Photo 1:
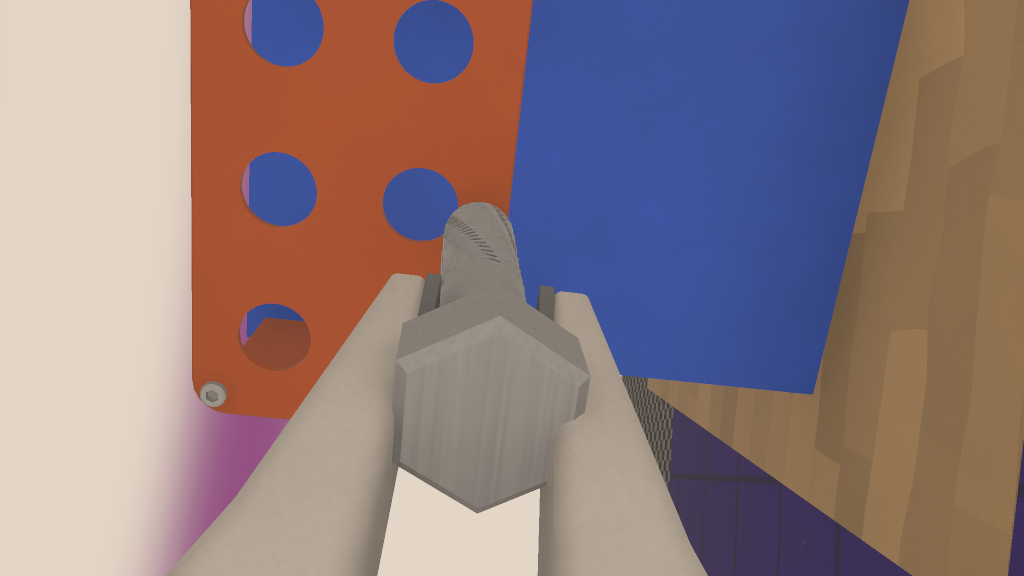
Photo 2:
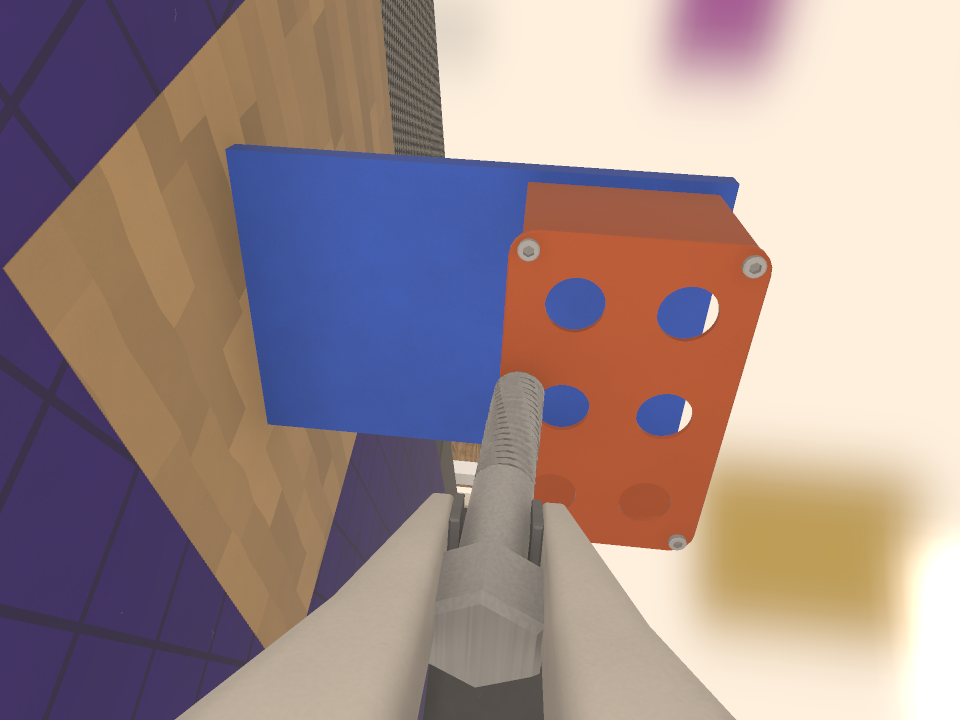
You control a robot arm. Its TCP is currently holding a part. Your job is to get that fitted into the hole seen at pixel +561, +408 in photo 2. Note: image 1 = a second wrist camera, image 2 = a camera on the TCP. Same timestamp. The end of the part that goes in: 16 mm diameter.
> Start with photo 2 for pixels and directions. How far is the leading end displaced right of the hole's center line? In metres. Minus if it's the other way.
-0.013
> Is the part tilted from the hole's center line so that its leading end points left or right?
right
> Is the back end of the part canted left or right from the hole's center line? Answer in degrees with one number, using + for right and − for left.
-3
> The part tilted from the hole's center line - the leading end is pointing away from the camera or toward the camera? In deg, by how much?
away, 1 degree
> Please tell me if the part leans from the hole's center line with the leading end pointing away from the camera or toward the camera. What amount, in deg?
away, 1 degree
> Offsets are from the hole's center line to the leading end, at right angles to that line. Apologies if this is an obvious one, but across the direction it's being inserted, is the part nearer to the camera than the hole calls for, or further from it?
nearer
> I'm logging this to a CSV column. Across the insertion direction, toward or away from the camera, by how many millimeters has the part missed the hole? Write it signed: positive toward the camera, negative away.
6
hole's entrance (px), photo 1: (420, 205)
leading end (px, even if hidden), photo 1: (478, 234)
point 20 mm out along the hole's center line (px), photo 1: (410, 227)
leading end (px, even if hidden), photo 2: (519, 391)
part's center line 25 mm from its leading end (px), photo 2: (511, 440)
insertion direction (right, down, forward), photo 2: [0.09, -0.51, 0.86]
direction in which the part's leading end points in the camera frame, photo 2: [0.14, -0.50, 0.86]
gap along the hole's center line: 0.001 m
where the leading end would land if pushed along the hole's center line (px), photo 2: (519, 391)
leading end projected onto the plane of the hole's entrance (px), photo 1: (478, 233)
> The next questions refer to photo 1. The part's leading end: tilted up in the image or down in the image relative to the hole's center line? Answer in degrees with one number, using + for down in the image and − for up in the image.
-1
